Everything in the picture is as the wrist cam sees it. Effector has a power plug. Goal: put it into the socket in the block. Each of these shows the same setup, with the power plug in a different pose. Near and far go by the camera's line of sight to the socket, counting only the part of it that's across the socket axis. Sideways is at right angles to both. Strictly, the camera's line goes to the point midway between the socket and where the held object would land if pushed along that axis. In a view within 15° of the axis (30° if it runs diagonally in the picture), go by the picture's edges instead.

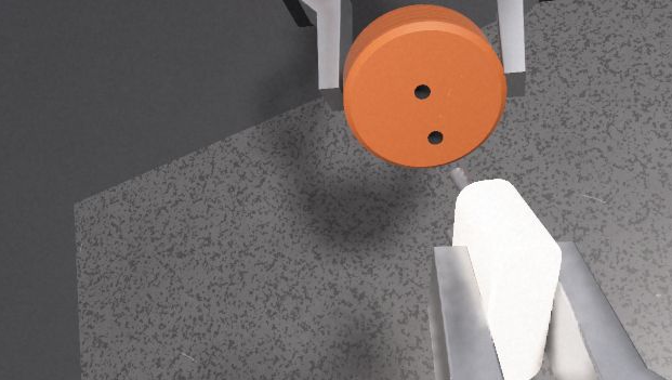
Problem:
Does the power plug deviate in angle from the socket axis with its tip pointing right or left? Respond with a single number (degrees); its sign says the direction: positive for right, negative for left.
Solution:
-9

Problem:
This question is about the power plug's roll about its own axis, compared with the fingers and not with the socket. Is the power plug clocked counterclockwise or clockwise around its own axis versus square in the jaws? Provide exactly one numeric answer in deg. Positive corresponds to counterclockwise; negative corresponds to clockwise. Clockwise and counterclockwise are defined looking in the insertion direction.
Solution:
0

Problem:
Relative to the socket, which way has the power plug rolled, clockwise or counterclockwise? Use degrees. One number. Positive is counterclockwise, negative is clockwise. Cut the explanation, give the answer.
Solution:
-17

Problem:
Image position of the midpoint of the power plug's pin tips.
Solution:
(454,204)

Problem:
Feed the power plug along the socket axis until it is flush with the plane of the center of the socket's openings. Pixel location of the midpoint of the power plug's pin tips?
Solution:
(427,109)

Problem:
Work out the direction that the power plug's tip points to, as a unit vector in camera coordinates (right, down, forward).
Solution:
[-0.20, -0.44, 0.88]

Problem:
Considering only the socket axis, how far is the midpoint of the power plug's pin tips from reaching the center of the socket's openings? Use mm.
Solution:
56 mm

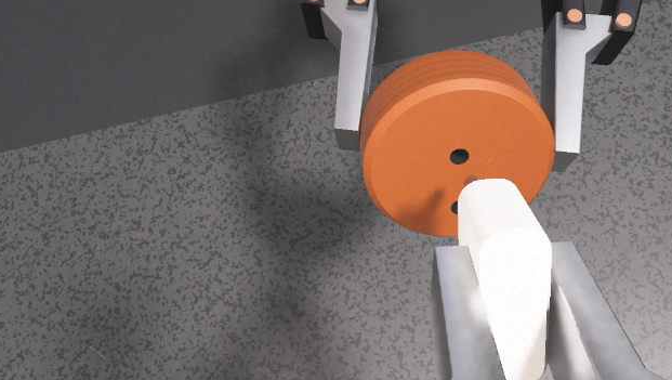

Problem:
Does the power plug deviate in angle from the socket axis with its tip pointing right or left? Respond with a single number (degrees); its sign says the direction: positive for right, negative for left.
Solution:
-3

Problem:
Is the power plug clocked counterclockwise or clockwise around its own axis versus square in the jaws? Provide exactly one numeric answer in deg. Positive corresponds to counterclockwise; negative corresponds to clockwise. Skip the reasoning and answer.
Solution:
+4

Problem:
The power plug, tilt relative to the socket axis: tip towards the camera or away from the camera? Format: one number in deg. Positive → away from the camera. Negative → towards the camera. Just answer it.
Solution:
+11

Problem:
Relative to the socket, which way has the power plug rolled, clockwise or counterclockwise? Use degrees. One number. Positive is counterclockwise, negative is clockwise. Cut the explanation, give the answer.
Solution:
-2

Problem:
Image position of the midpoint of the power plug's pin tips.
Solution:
(471,213)

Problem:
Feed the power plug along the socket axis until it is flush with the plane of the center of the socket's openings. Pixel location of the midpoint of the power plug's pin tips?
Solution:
(460,176)

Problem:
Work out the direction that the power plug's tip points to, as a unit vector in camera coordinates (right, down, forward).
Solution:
[-0.05, -0.34, 0.94]

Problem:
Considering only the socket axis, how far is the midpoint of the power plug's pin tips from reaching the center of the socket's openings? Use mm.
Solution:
17 mm

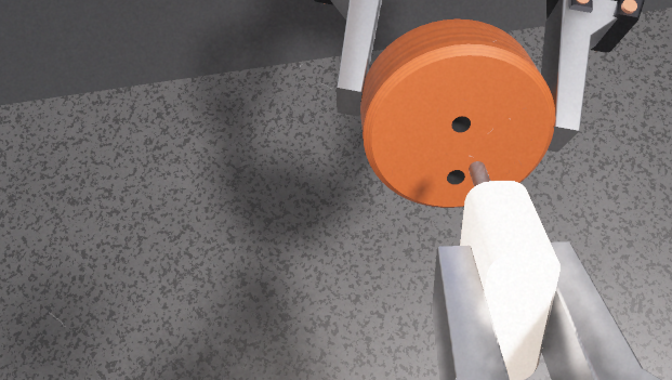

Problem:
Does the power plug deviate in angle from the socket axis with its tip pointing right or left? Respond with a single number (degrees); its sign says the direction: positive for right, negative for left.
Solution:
0

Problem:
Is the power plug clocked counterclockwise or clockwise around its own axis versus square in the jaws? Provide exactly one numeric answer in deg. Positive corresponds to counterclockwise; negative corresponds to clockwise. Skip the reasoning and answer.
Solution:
0

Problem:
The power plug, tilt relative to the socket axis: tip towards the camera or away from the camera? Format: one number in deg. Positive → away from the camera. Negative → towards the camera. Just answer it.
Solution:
0

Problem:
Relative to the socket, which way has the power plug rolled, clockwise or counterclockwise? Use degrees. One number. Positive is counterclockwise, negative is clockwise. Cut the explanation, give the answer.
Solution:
0

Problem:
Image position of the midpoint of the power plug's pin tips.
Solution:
(473,195)

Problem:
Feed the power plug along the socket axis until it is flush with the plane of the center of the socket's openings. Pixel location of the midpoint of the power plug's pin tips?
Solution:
(458,151)

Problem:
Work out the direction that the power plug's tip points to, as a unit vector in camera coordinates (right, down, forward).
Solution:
[-0.06, -0.52, 0.85]

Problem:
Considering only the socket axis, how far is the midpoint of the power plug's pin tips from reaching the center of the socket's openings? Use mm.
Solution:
21 mm

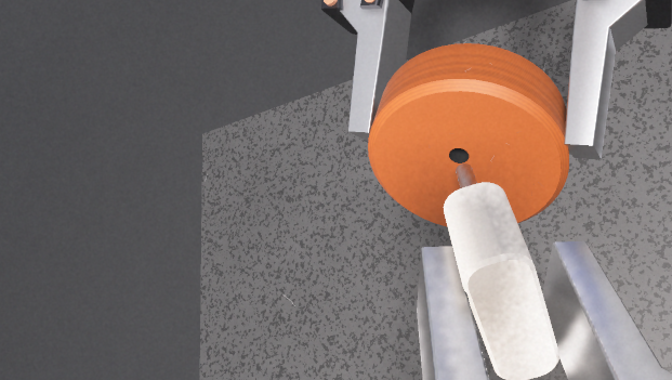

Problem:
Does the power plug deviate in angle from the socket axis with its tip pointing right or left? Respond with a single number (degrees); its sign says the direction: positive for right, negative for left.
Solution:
-16

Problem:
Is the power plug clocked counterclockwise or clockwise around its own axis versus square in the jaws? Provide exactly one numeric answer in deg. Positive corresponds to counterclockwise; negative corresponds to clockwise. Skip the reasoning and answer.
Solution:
+19

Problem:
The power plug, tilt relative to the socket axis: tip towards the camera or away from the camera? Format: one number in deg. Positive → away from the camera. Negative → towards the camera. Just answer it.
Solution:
+7

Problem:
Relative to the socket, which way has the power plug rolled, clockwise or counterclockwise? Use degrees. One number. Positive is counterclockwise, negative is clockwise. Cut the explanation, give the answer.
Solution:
-3

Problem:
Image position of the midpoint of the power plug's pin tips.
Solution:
(472,195)

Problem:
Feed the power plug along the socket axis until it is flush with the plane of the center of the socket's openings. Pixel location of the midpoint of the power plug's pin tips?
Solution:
(476,166)

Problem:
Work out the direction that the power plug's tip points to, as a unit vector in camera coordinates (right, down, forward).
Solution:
[-0.06, -0.52, 0.85]

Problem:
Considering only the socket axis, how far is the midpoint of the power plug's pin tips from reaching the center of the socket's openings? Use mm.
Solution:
12 mm

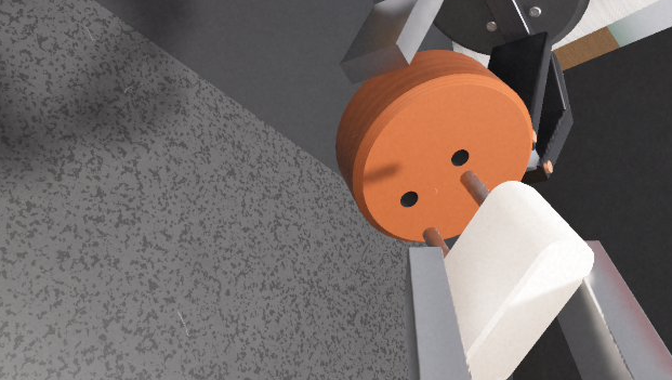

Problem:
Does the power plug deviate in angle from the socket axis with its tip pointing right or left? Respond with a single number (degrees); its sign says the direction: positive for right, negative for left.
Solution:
+1

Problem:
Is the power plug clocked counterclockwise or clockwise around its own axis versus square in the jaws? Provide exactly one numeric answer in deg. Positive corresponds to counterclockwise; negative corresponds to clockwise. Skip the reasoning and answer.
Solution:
-31

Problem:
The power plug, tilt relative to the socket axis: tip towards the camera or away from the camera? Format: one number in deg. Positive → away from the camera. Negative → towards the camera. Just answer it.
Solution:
+3

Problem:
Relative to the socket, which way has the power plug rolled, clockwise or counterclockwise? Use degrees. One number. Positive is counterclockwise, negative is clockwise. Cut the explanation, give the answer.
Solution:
+22

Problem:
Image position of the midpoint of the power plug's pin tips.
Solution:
(447,205)

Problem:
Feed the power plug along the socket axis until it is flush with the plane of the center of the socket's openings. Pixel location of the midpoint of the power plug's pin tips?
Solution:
(427,177)

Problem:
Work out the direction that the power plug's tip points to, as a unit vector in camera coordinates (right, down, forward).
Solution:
[-0.27, -0.43, 0.86]

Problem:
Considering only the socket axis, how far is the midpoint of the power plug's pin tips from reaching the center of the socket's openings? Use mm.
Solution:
14 mm

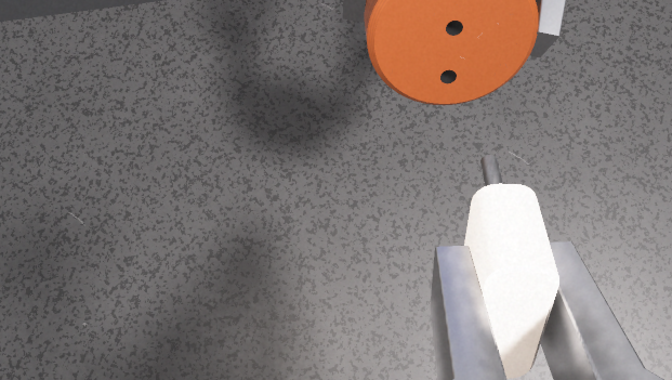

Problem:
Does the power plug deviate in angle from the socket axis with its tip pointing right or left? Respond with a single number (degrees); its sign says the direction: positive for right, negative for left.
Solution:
+4

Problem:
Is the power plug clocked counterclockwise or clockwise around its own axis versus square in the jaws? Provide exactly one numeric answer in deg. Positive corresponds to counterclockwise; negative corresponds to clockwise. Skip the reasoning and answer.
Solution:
0

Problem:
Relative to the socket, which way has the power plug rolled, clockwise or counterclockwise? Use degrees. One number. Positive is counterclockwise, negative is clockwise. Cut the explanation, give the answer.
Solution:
+1

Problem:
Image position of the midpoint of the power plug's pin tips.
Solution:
(484,186)

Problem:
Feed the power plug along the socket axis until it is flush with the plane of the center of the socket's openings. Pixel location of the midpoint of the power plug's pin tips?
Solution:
(448,67)

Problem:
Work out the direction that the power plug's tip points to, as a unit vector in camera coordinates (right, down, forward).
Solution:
[0.01, -0.61, 0.79]

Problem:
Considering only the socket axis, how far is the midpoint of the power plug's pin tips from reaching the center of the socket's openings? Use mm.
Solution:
58 mm

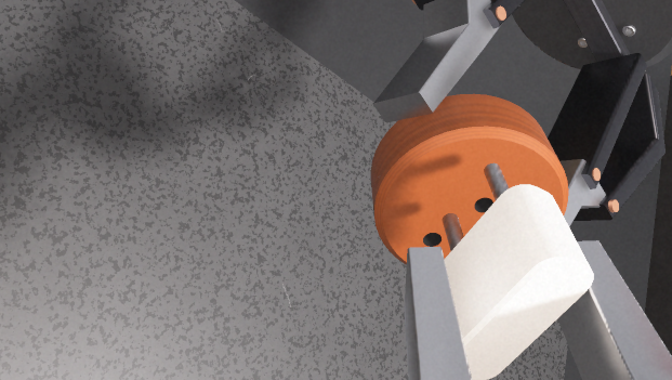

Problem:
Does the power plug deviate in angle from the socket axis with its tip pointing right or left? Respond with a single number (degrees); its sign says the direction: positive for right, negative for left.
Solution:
-2

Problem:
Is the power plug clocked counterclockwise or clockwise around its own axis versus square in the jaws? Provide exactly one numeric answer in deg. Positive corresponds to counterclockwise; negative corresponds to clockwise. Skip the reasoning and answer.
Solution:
-31

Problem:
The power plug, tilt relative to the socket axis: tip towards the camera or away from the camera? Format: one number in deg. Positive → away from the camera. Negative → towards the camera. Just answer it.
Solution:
-2

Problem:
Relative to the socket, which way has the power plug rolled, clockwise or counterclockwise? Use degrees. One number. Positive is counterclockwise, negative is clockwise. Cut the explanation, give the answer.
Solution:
+17

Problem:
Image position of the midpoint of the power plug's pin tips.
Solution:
(470,193)

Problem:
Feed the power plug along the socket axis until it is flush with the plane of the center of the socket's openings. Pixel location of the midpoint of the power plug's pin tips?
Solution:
(464,176)

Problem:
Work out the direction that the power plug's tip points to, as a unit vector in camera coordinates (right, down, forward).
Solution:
[-0.09, -0.54, 0.84]

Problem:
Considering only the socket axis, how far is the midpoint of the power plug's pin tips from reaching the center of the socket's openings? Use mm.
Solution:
8 mm

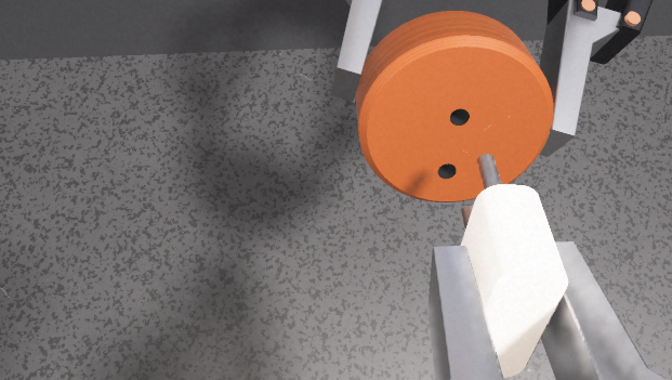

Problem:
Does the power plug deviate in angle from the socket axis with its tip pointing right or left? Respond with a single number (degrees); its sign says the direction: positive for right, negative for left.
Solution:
+4

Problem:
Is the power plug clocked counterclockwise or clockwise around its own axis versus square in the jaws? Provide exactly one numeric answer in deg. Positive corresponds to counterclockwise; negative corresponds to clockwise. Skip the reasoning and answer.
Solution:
-6

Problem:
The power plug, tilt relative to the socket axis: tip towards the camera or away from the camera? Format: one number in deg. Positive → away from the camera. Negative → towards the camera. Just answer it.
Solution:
-7

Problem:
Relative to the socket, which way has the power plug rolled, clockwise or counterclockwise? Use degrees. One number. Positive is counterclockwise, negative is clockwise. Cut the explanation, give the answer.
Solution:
+1

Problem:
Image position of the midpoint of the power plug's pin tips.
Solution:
(476,185)

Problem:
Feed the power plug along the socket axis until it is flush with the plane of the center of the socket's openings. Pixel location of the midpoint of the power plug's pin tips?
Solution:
(462,143)

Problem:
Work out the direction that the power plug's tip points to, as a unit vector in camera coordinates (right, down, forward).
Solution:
[-0.04, -0.62, 0.78]

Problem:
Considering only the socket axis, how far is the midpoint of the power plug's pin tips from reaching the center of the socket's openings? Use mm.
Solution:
20 mm
